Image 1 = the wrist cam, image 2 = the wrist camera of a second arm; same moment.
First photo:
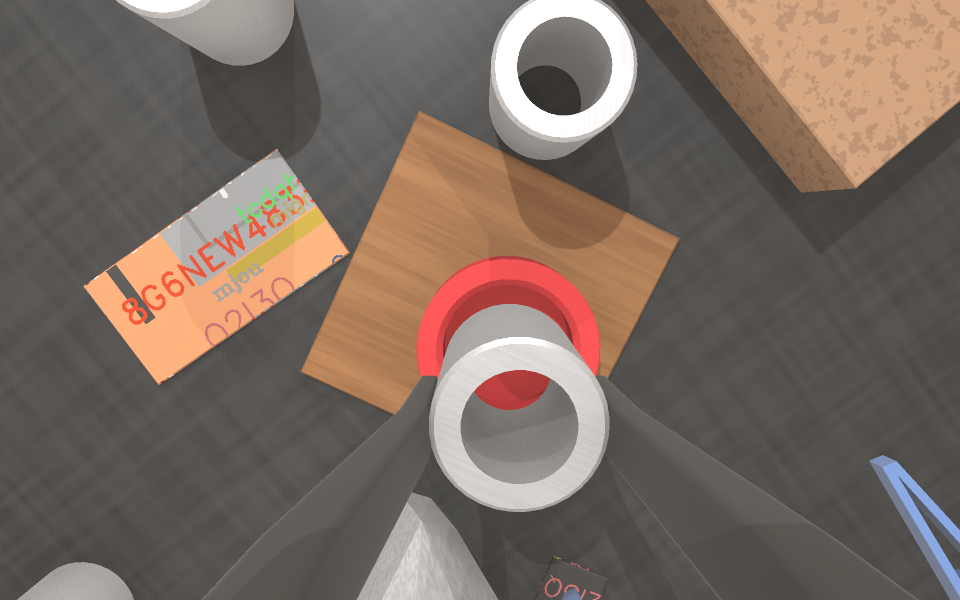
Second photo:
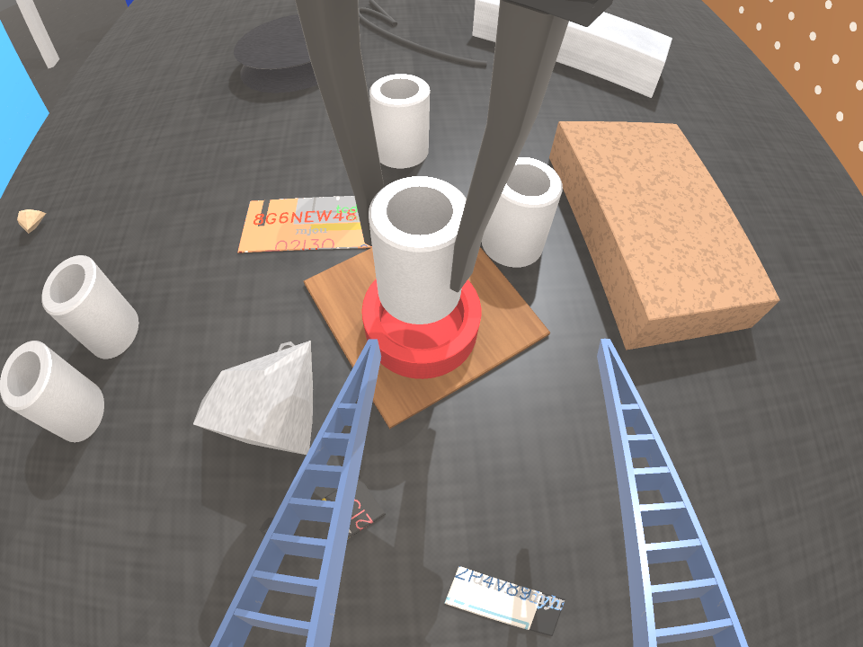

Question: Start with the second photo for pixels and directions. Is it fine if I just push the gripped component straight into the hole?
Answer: Yes. It's lined up and straight, so slide it straight in.

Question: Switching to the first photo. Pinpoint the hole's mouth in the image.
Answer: [508, 351]

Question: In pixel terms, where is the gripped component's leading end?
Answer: [509, 368]

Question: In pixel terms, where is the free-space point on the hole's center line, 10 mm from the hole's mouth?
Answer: [509, 358]

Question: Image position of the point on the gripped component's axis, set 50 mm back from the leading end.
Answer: [519, 425]

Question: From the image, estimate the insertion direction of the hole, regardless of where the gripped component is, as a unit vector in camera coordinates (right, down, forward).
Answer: [0.00, -0.13, 0.99]

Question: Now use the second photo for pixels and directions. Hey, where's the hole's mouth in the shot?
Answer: [421, 308]

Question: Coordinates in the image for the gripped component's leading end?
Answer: [419, 287]

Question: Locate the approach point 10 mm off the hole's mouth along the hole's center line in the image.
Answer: [421, 297]

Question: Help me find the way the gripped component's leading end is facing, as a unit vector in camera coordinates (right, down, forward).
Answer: [-0.02, 0.49, 0.87]

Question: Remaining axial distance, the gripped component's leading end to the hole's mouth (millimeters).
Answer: 18.8 mm

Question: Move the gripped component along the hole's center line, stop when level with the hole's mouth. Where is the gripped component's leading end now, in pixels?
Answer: [419, 309]

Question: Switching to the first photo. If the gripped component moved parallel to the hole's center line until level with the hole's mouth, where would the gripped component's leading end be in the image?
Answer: [506, 354]
